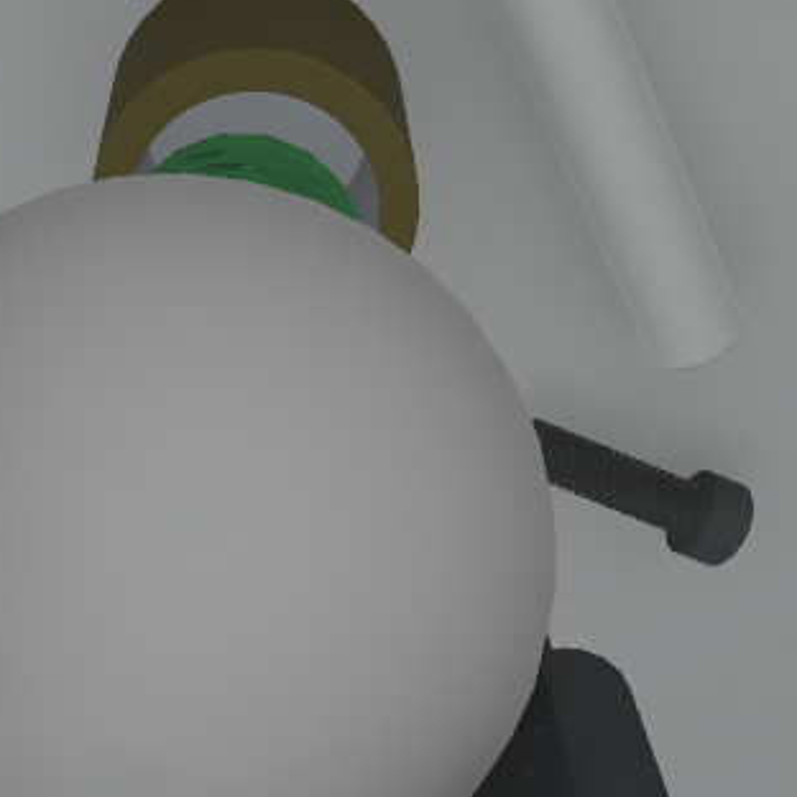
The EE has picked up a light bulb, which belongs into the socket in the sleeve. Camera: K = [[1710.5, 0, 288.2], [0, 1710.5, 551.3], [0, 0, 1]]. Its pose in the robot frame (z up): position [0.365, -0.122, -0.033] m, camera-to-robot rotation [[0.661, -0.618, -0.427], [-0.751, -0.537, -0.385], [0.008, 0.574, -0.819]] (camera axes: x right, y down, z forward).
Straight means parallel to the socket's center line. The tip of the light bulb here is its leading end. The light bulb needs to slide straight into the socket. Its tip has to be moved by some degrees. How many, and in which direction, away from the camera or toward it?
2 degrees, toward the camera.
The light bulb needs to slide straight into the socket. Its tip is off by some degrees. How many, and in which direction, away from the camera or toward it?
2 degrees, away from the camera.
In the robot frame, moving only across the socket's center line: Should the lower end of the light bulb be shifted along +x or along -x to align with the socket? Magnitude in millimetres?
-x, 0.7 mm
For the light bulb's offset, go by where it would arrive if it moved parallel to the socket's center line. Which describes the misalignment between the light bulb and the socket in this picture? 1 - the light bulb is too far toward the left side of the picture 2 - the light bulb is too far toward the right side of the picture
1
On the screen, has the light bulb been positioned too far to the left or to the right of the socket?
It has been positioned too far to the left.
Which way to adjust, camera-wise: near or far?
Far.
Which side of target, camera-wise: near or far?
Near.
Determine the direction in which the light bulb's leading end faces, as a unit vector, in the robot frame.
[0.01, -0.08, -1.00]
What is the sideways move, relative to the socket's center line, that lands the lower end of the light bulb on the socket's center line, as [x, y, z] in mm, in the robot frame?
[-0.7, -1.9, 0.0]
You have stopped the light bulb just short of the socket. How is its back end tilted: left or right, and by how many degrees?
Left, 4°
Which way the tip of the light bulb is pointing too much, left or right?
It points too much to the right.
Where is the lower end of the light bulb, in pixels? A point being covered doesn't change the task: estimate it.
[244, 249]
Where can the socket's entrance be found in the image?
[255, 212]
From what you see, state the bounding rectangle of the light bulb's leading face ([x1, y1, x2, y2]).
[131, 139, 358, 352]
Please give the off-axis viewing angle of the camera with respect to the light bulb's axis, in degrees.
23°
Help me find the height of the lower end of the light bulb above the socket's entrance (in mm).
13.2 mm
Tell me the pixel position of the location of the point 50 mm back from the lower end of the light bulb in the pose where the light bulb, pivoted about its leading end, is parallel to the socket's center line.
[236, 520]
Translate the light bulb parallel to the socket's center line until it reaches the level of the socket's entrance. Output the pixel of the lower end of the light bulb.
[246, 197]
